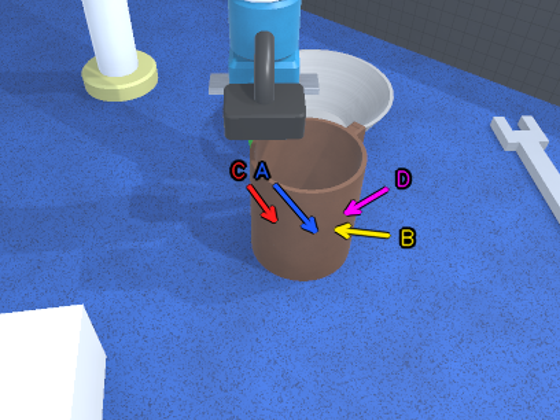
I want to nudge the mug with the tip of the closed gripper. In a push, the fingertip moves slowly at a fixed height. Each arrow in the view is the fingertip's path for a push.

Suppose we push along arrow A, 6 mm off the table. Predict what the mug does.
It slides, and turns clockwise by about 20° (seen from above).
